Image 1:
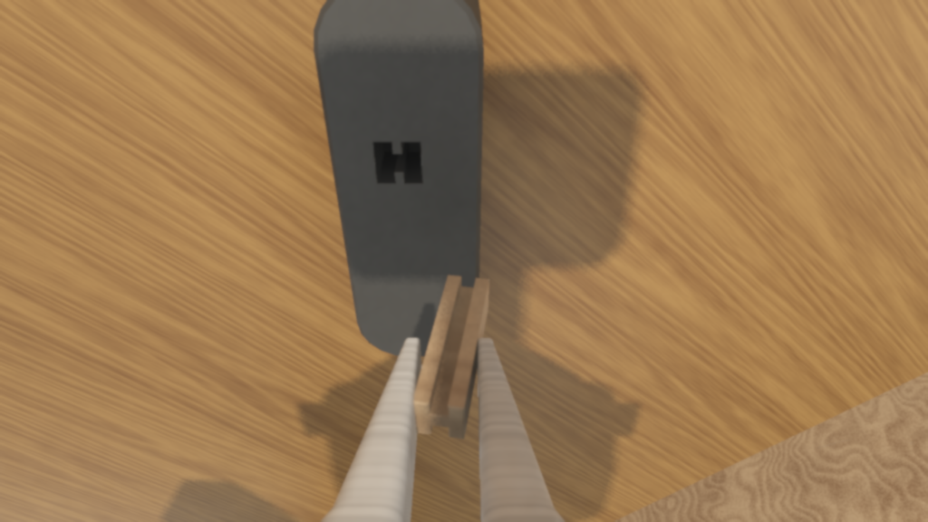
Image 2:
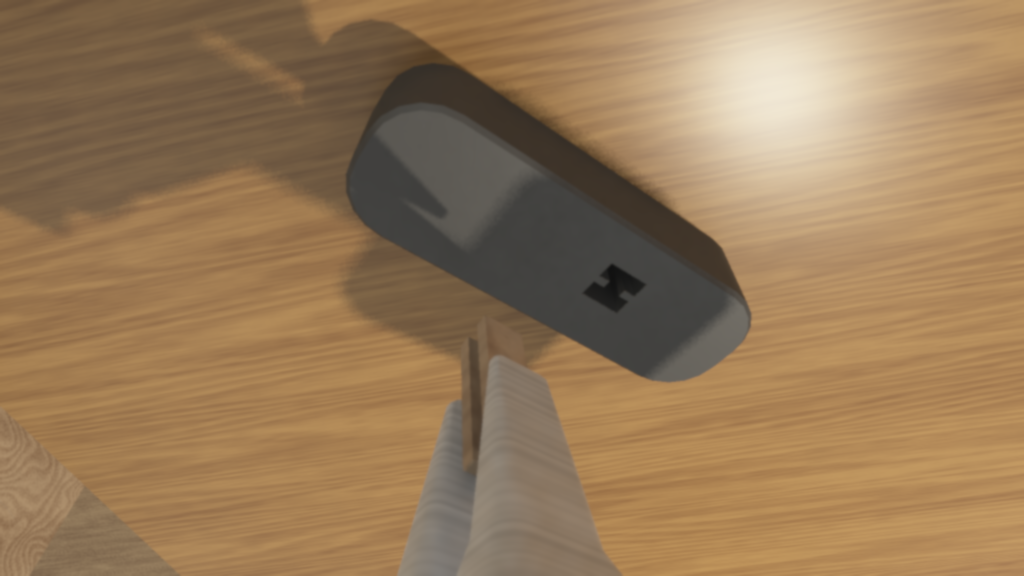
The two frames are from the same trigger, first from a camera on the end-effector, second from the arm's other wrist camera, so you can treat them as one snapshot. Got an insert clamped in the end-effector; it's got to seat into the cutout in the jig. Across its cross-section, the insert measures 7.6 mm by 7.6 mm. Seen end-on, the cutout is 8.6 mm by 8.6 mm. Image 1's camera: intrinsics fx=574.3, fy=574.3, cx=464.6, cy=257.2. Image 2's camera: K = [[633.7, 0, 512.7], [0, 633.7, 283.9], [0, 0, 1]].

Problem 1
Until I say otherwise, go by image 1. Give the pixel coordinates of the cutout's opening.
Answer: x=398, y=163
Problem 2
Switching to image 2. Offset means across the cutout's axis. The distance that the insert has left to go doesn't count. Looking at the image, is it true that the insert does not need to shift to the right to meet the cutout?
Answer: No
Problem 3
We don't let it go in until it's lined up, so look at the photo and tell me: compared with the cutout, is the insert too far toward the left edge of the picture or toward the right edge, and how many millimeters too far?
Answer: Toward the left edge, 22.9 mm
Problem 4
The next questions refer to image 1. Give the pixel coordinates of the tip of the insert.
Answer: x=468, y=291
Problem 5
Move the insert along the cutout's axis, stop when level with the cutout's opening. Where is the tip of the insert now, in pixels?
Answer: x=468, y=245
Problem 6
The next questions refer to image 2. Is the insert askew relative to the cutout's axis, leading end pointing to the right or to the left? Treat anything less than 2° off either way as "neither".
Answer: left
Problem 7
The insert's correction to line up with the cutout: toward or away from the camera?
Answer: Away
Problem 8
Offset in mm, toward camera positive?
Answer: 2.6 mm
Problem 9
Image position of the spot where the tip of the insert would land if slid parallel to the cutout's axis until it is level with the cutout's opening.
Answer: x=493, y=288
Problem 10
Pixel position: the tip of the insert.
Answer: x=491, y=339
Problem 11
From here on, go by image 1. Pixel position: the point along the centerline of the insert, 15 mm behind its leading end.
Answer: x=454, y=351
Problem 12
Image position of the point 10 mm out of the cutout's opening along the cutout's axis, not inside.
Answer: x=392, y=191
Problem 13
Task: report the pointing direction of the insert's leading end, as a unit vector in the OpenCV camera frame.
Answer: [0.16, -0.61, 0.77]
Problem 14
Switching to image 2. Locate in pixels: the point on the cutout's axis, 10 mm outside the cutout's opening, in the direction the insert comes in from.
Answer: x=621, y=323
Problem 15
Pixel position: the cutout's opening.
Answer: x=614, y=289
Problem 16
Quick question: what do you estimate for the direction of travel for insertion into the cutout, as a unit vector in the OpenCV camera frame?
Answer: [0.00, -0.61, 0.79]
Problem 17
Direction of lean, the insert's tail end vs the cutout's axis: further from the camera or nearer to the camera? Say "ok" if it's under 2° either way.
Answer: nearer
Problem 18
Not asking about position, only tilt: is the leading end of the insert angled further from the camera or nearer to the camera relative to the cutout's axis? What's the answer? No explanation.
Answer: further
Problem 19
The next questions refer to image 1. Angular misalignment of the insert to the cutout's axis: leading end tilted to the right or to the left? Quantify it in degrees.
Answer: 9° right
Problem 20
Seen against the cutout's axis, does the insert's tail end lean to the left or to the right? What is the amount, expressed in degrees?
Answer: 9° left
